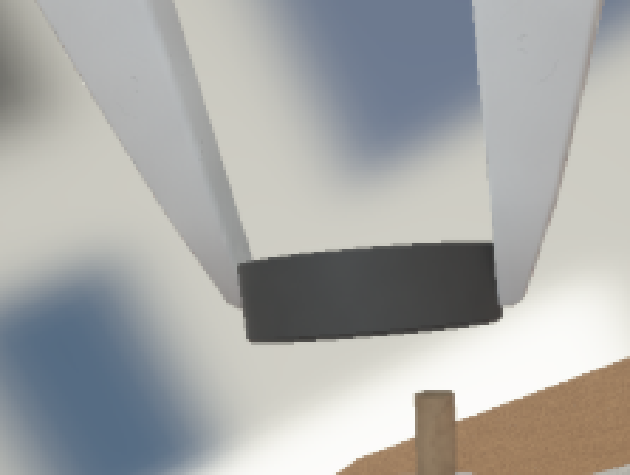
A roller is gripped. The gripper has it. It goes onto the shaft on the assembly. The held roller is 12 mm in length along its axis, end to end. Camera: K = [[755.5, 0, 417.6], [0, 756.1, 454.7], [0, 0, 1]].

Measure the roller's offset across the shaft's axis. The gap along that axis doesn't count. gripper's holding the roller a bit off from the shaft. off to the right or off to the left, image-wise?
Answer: to the left
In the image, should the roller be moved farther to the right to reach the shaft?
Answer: Yes
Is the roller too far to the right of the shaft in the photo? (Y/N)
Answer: N
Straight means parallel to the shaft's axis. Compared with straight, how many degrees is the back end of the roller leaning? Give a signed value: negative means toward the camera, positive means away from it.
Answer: +4°
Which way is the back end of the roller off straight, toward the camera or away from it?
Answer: Away from the camera, by 4°.
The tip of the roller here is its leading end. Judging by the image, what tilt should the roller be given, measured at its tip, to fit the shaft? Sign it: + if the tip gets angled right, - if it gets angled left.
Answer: -3°
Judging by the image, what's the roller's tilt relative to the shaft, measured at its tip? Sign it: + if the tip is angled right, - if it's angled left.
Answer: 3°
